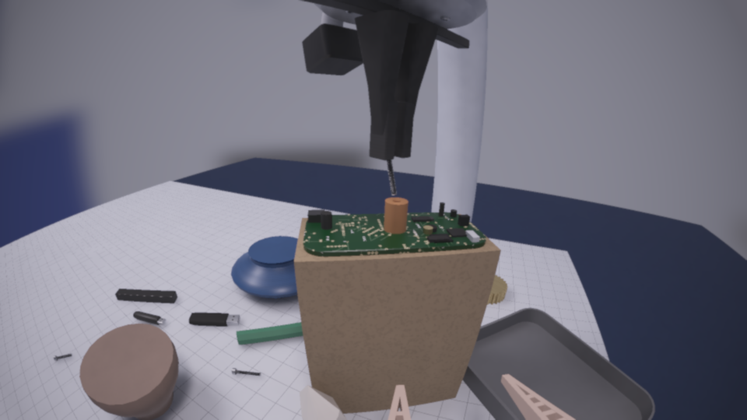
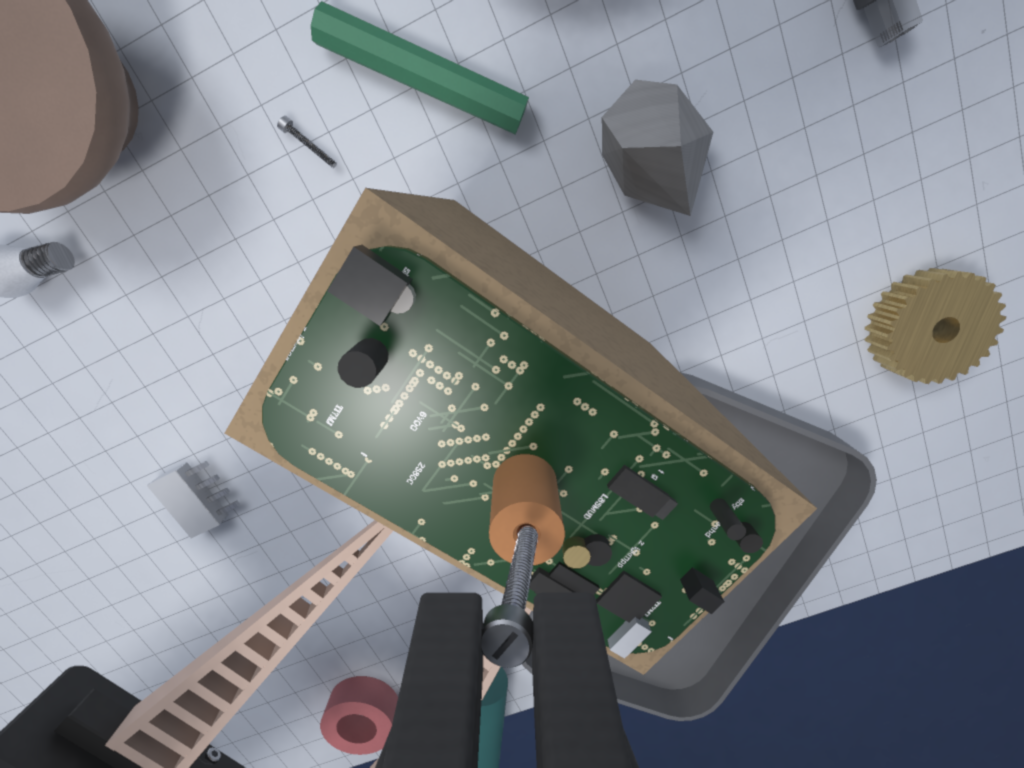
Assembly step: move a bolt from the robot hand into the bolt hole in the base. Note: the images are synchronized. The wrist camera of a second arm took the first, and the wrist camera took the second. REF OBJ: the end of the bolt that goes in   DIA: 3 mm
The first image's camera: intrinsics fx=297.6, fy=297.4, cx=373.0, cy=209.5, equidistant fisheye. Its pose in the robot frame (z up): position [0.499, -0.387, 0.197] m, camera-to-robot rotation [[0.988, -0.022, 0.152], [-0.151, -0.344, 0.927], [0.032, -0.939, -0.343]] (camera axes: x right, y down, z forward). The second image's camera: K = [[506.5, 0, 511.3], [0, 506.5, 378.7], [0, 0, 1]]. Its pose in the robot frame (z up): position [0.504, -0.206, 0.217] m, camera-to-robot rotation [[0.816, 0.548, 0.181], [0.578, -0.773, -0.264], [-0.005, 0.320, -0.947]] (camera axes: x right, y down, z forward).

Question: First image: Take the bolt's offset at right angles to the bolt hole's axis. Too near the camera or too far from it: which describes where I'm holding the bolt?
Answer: Too far from it.

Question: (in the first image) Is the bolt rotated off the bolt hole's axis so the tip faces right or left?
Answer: right

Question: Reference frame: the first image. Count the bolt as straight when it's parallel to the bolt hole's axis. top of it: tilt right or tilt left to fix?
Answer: right

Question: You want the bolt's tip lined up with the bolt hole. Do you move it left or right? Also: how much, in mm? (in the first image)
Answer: right, 2 mm

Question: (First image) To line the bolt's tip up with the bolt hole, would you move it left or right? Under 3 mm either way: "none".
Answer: none

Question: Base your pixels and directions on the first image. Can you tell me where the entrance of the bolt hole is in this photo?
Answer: [396, 200]

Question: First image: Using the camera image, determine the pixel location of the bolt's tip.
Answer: [394, 194]

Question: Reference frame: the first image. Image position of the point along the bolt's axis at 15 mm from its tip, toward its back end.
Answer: [390, 166]

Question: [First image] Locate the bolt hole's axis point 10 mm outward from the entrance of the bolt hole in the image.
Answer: [397, 182]

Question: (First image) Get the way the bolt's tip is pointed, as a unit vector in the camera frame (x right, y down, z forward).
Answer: [0.16, 0.93, 0.33]

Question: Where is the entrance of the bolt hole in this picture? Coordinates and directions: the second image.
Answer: [526, 534]

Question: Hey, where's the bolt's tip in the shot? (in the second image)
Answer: [528, 534]

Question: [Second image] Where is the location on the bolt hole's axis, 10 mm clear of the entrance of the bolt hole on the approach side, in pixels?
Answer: [528, 578]

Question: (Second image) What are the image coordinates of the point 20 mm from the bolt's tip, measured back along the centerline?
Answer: [510, 619]

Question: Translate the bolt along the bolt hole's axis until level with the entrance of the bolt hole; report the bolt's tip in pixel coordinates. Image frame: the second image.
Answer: [528, 522]

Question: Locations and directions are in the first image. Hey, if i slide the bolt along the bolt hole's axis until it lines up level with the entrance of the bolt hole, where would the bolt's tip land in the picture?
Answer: [393, 199]
